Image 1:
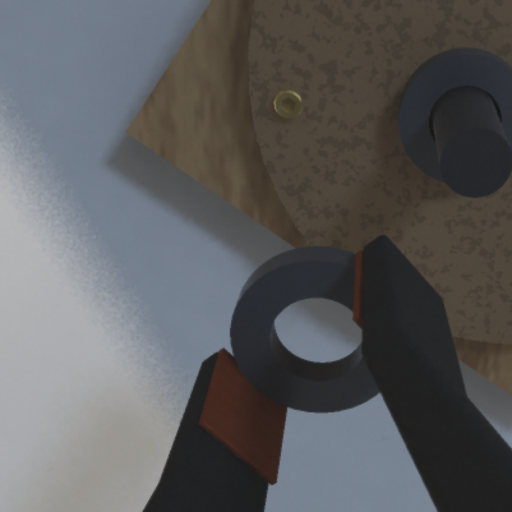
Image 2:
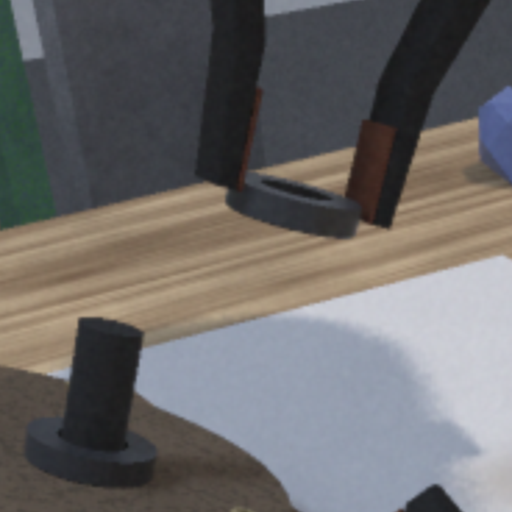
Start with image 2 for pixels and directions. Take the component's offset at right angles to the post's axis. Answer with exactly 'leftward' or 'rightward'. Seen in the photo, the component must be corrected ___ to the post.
leftward
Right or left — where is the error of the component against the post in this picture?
Right
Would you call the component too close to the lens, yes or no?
No
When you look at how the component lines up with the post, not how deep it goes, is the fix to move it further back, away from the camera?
No
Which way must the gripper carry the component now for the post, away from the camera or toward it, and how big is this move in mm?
Toward the camera, 6 mm.
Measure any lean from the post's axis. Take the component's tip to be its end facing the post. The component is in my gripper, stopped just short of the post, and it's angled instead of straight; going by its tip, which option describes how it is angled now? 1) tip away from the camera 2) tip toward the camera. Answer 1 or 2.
1
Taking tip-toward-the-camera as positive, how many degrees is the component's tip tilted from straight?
-2.1 degrees
